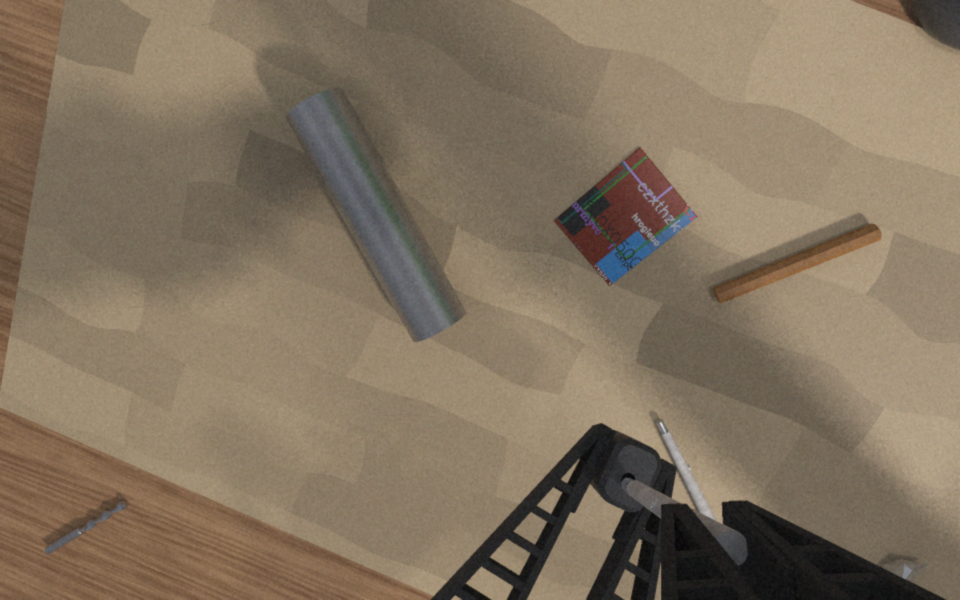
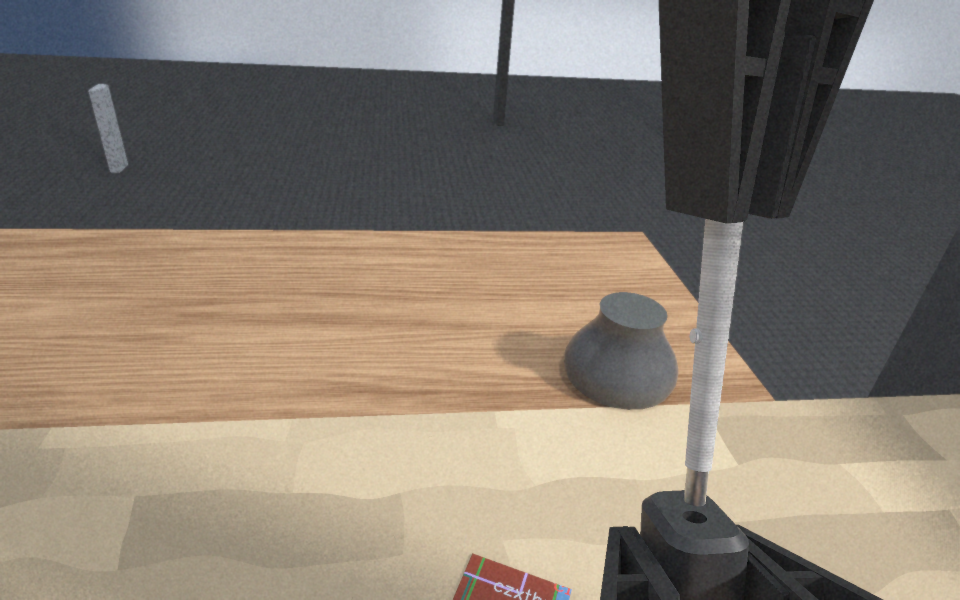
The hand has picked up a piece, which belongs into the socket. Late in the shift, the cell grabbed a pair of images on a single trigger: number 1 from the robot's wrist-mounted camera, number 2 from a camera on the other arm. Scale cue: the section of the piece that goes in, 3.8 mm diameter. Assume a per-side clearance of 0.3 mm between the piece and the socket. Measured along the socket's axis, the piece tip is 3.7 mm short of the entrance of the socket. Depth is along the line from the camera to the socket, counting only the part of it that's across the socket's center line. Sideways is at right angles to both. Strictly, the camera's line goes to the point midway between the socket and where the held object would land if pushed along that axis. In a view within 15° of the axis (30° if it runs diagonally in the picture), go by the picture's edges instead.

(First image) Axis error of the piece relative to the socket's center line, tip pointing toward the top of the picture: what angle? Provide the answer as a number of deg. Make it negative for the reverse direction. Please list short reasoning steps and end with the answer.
Tip at [627, 484]
50 mm back along its center line: [697, 527]
If it were straight, that would be at [683, 531]
The difference has a component of 3.2 px toward the top of the picture
At about 4.96 px/mm, that's 3.2 / 4.96 = 0.6 mm
Its rear end leans asin(0.6 / 50) = 1° that way, so its tip points toward the bottom of the picture
So: -1
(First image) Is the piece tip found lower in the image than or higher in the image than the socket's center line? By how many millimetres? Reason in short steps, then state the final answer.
Tip at [627, 484], socket at [628, 480]
Gap along the axis ≈ 3.7 mm
Pushed straight in, it lands at [624, 482]
Its miss has a component of 2.1 px toward the bottom of the picture
Scale that way ≈ 3.46 px/mm
Offset = 2.1 / 3.46 = 0.6 mm
So: Lower, 0.6 mm
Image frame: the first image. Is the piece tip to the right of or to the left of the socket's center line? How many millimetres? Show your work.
Tip at [627, 484], socket at [628, 480]
Gap along the axis ≈ 3.7 mm
Pushed straight in, it lands at [624, 482]
Its miss has a component of 3.8 px left
Scale that way ≈ 3.38 px/mm
Offset = 3.8 / 3.38 = 1.1 mm
So: Left, 1.1 mm
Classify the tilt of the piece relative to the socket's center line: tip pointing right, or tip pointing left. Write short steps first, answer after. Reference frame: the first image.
Tip at [627, 484]
50 mm back along its center line: [697, 527]
If it were straight, that would be at [683, 531]
The difference has a component of 15.1 px right
At about 4.81 px/mm, that's 15.1 / 4.81 = 3.1 mm
Its rear end leans asin(3.1 / 50) = 4° that way, so its tip points left
So: Left
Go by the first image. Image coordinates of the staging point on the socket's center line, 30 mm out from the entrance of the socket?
[656, 502]
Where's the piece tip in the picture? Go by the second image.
[694, 501]
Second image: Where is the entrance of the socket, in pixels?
[694, 517]
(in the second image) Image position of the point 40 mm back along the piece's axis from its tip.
[717, 284]
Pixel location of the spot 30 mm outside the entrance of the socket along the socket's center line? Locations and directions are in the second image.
[706, 361]
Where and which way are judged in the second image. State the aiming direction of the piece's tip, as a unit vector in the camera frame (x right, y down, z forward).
[-0.05, 0.99, 0.15]
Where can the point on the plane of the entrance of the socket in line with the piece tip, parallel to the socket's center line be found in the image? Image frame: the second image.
[693, 520]
